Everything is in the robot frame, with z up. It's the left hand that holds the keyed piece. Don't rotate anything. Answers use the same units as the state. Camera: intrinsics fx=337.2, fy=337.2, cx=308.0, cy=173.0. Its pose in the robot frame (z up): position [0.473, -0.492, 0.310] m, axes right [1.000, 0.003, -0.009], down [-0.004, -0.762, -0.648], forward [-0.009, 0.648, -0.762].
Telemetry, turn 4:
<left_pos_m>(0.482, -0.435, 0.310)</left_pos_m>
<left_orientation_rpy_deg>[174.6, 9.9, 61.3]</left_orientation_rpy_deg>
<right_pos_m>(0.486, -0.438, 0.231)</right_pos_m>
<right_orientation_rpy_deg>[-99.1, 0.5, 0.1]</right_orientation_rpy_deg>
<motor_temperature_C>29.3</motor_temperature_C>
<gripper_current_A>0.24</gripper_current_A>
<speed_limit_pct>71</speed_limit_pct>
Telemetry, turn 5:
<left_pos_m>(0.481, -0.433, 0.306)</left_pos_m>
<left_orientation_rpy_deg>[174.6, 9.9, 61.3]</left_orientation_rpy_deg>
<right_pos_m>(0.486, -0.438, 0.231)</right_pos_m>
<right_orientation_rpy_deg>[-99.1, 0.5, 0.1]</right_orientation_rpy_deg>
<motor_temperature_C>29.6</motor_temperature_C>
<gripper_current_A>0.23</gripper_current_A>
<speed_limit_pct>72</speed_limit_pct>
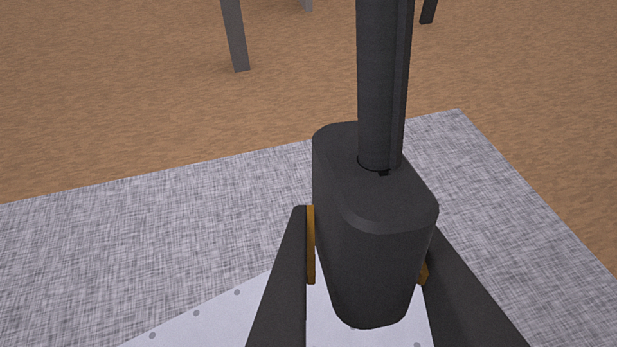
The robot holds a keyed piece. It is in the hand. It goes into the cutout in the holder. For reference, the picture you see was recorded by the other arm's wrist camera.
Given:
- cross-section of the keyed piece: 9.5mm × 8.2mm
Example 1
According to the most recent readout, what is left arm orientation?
[174.6, 9.9, 61.3]
